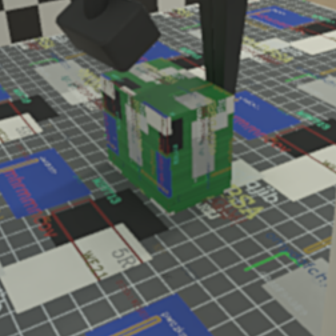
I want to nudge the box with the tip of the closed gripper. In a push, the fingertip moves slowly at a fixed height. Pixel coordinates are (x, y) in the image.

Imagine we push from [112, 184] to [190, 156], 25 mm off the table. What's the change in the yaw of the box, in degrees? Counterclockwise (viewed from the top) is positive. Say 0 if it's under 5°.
31
